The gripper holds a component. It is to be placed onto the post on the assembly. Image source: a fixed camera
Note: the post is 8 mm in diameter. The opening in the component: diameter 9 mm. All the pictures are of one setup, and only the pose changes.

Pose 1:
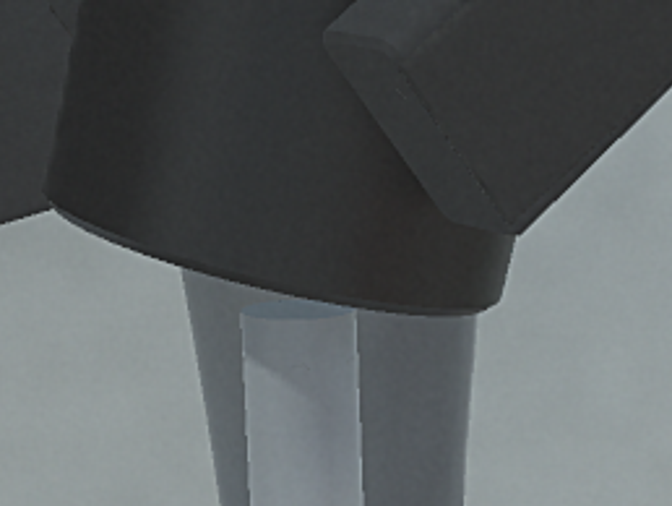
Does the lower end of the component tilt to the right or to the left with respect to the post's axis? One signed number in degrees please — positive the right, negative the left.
-15
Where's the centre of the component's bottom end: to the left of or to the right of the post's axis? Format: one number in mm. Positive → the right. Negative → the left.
-2
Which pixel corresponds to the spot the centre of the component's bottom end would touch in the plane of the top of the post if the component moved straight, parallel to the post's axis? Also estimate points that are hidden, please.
(276, 309)

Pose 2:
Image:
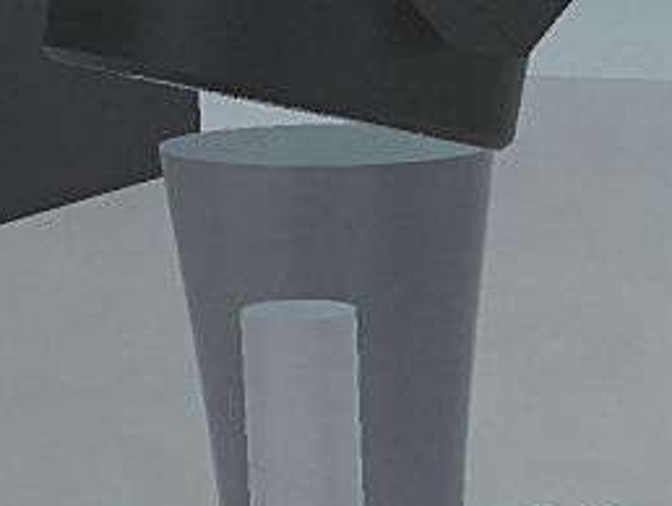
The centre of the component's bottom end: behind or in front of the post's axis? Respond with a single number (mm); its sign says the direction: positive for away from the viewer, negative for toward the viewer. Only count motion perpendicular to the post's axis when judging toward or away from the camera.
-1
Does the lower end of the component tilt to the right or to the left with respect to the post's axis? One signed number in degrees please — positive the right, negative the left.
-12
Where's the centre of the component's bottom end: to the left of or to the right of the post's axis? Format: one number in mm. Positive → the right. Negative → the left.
-1
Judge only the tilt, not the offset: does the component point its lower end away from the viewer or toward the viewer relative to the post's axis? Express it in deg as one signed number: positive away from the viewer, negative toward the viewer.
-7
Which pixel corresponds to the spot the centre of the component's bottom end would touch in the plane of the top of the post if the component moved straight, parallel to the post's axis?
(288, 312)

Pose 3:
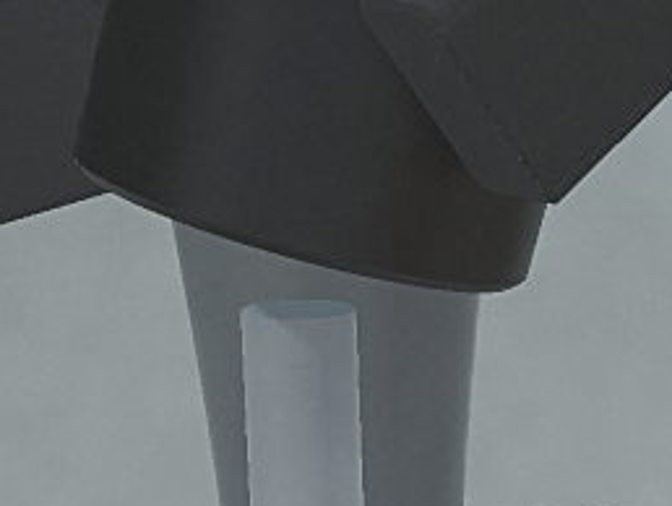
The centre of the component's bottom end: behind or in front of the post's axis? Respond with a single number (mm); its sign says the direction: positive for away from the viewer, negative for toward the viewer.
0
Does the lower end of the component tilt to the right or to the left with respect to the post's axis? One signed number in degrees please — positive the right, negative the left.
-17
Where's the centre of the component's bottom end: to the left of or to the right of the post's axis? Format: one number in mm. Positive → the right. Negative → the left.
0
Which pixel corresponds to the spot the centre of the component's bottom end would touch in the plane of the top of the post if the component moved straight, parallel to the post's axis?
(304, 309)

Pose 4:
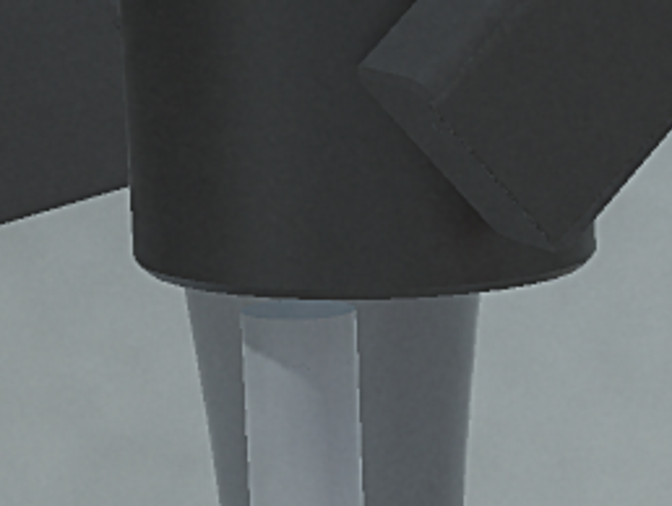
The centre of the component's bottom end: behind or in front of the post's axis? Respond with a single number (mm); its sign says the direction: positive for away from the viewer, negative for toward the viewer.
+1
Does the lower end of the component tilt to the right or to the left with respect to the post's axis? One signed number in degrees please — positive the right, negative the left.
0
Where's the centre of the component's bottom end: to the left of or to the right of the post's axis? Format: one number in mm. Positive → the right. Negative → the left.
+5
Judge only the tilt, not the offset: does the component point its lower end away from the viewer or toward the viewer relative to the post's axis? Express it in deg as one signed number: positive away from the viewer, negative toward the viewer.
0
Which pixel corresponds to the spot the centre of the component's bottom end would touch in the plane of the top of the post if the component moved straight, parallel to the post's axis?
(369, 304)

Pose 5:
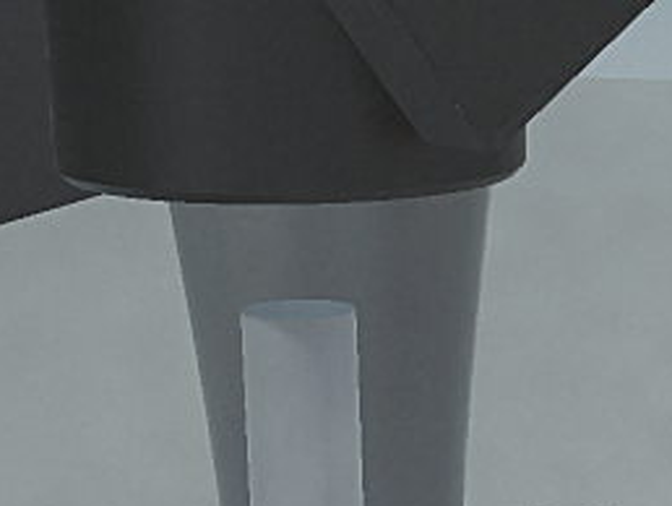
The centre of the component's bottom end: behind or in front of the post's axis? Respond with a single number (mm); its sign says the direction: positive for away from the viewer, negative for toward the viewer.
0
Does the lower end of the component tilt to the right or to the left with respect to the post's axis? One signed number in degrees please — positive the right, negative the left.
0
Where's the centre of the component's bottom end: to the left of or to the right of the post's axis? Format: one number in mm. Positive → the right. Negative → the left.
0
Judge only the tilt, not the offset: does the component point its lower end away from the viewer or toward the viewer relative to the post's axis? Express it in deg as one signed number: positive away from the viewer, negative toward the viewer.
0
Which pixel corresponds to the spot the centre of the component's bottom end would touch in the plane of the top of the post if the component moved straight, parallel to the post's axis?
(299, 309)

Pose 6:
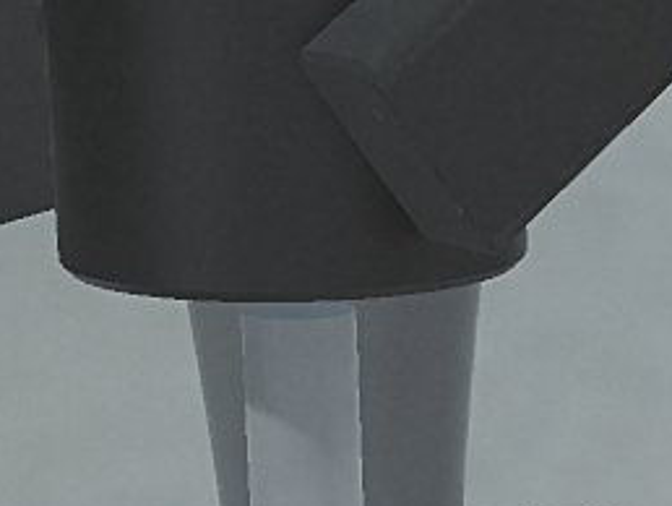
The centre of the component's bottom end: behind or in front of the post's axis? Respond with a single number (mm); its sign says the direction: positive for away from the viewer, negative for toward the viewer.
0
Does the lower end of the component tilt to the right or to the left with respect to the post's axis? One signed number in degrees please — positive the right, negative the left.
0
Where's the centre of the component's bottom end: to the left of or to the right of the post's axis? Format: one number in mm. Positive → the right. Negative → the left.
0
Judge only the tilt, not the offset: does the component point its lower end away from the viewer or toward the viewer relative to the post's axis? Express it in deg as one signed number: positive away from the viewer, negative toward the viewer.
0
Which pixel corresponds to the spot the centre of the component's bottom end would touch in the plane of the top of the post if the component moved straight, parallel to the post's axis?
(298, 309)

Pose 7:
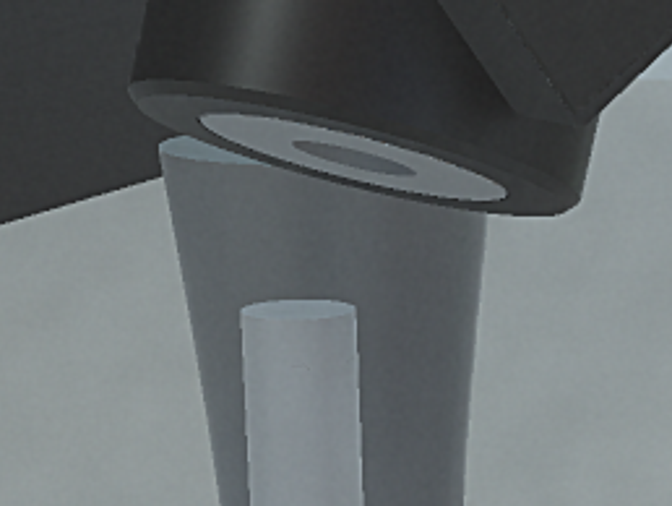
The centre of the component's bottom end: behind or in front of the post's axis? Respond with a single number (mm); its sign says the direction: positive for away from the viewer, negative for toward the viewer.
+2
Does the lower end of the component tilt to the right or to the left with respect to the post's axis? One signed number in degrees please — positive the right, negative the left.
-15
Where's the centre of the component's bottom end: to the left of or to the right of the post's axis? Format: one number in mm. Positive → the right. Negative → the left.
+4
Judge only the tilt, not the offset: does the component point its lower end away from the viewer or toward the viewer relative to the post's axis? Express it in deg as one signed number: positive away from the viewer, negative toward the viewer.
-15
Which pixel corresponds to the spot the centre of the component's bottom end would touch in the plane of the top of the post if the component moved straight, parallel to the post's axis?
(359, 302)

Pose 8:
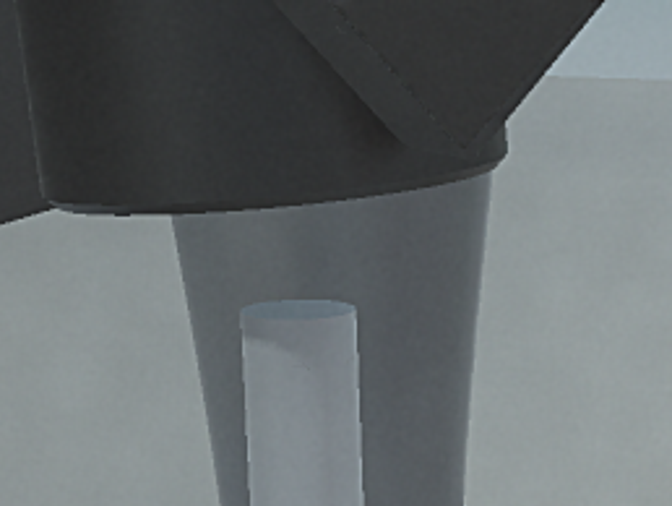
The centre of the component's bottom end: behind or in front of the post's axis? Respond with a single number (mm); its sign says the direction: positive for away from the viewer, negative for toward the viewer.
+2
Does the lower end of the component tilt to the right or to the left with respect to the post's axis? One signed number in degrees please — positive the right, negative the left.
+4
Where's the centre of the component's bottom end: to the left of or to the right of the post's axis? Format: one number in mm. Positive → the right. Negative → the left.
-1
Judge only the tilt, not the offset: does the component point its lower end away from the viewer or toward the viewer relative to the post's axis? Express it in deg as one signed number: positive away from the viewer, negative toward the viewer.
-2
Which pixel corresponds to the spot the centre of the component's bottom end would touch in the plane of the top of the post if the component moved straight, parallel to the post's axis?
(284, 306)
